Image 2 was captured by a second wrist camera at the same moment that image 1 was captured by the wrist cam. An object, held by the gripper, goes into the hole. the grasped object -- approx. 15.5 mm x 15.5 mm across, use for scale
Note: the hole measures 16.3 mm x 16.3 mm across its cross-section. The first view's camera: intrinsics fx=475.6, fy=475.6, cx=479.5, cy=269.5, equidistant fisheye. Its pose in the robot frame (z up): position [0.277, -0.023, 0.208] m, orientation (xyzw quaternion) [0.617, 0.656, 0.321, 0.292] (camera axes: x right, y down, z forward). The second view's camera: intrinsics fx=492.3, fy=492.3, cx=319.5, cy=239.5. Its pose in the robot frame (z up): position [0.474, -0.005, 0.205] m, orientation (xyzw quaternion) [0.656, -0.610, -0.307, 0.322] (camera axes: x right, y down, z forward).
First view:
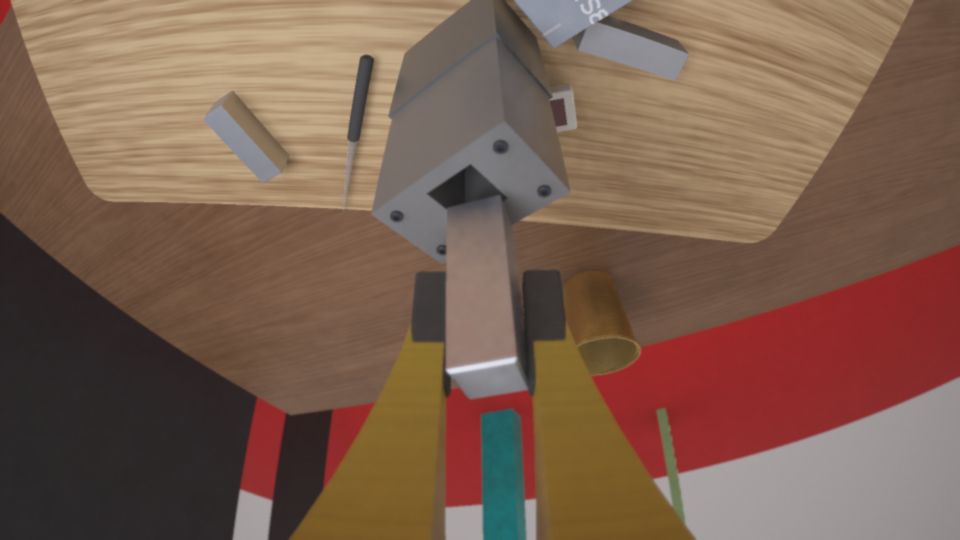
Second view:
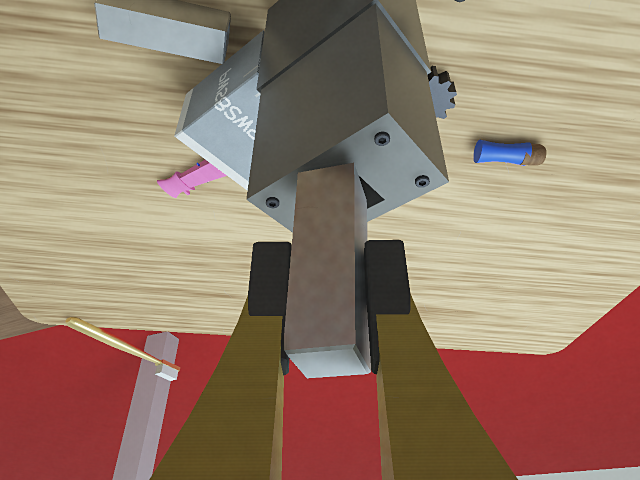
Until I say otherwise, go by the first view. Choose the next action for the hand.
Twist the object 23.2 degrees counterclockwise, as seen from its back end. Move the object 3.9 mm left and 7.2 mm toward the camera. Then guide it straight in.

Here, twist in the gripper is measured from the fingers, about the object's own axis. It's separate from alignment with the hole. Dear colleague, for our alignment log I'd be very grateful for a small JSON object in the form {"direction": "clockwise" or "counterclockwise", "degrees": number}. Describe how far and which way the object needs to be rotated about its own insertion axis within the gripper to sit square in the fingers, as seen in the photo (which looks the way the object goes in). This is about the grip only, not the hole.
{"direction": "clockwise", "degrees": 15.2}

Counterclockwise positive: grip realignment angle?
-15.2°

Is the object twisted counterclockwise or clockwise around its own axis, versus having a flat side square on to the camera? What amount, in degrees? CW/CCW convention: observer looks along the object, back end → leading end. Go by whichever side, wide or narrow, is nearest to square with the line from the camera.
13.9 degrees counterclockwise
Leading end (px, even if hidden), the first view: (481, 218)
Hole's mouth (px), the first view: (467, 195)
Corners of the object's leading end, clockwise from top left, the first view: (450, 207), (498, 195), (510, 229), (465, 240)
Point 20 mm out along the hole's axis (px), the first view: (467, 249)
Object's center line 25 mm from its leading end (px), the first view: (485, 286)
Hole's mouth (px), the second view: (346, 197)
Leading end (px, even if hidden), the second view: (333, 185)
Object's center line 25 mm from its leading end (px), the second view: (331, 260)
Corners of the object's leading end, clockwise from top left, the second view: (301, 172), (352, 162), (363, 197), (316, 204)
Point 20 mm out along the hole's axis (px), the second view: (347, 252)
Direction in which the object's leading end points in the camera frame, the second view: [0.04, -0.81, 0.58]
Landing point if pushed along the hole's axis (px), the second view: (333, 179)
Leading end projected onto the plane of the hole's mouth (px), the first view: (481, 213)
